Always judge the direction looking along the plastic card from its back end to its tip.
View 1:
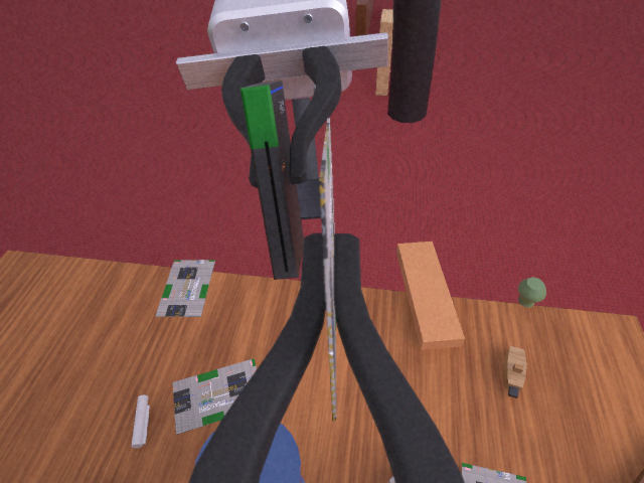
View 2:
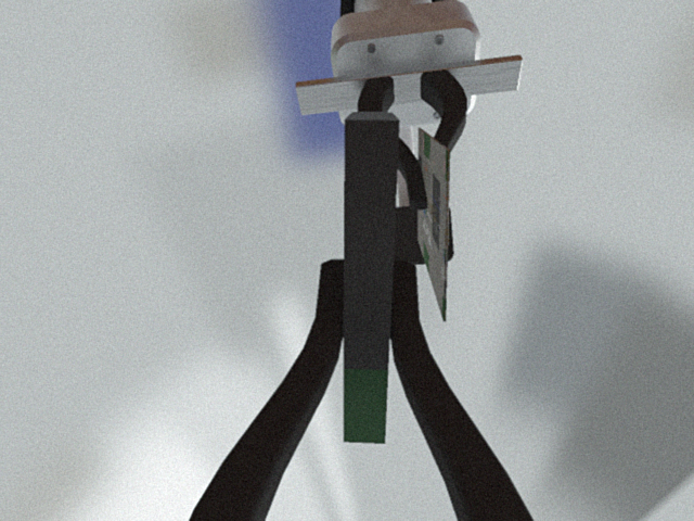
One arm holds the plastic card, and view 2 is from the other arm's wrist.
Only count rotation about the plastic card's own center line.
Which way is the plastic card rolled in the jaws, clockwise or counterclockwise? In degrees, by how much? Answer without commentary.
Counterclockwise, 3°
